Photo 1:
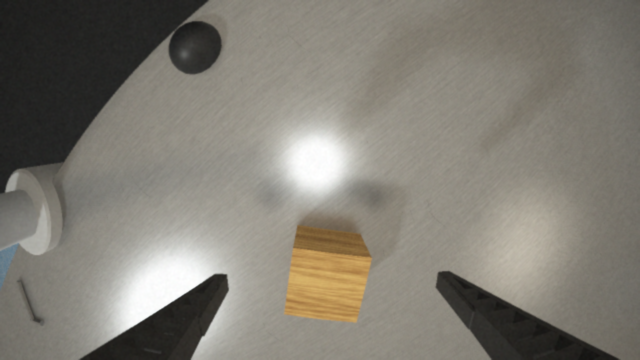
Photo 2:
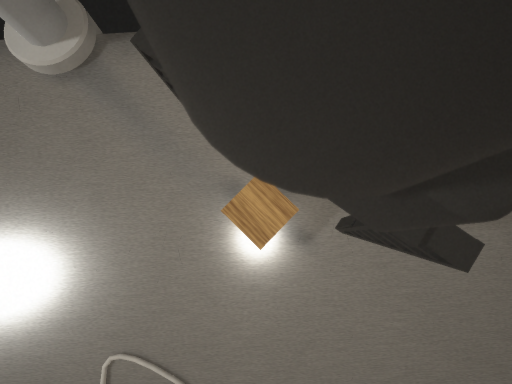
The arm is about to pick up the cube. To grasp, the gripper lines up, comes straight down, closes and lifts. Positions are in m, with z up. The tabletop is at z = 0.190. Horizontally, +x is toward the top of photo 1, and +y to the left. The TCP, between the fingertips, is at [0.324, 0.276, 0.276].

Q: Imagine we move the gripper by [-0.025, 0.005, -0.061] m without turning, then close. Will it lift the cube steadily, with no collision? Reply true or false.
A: true

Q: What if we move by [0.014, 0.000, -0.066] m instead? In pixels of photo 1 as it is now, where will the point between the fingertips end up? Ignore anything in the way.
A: [328, 220]

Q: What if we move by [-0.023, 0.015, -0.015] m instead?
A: [304, 308]

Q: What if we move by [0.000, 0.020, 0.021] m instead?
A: [289, 308]

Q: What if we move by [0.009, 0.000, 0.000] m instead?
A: [335, 267]
